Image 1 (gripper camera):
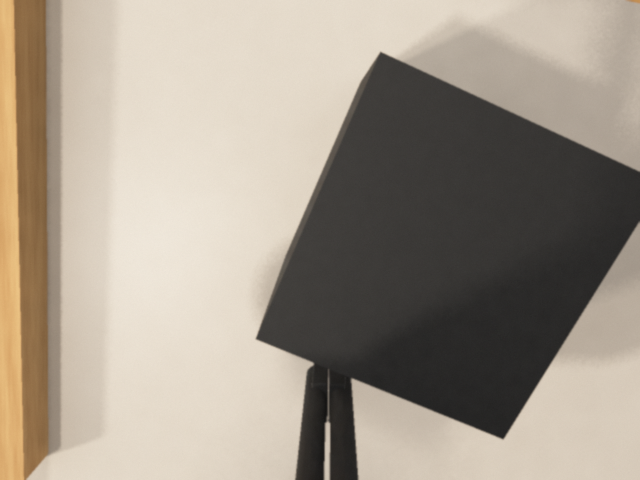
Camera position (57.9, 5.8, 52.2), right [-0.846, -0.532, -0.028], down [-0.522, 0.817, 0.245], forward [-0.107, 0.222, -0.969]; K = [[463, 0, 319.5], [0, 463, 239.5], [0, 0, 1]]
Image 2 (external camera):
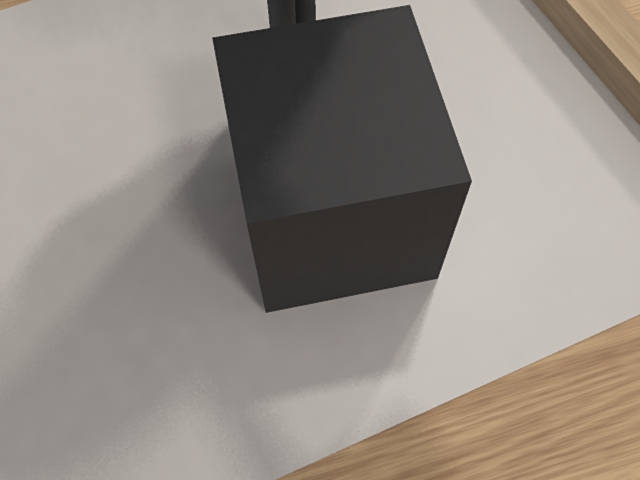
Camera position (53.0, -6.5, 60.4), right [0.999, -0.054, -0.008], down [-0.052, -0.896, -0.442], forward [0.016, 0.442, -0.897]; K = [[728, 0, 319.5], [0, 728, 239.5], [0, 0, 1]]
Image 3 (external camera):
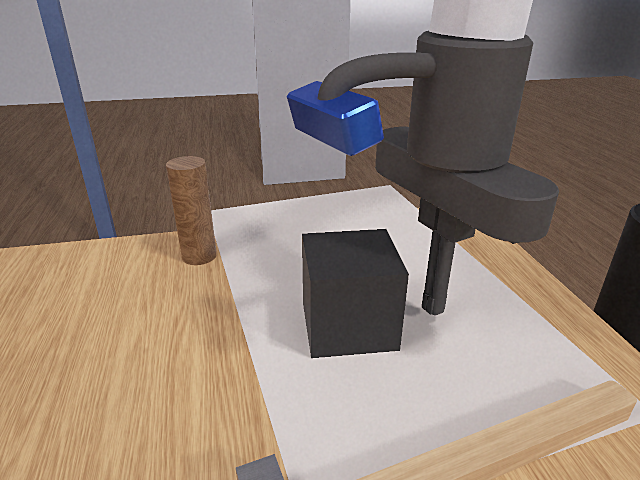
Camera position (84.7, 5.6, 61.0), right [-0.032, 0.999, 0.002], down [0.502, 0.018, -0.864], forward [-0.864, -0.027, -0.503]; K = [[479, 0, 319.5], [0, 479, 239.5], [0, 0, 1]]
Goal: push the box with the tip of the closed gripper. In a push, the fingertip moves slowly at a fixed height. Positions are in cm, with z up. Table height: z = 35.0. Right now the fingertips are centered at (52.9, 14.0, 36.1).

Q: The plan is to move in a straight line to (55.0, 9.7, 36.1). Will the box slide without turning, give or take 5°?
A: No

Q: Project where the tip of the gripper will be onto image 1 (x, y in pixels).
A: (343, 262)

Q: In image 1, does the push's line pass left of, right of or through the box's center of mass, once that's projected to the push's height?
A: Left of it
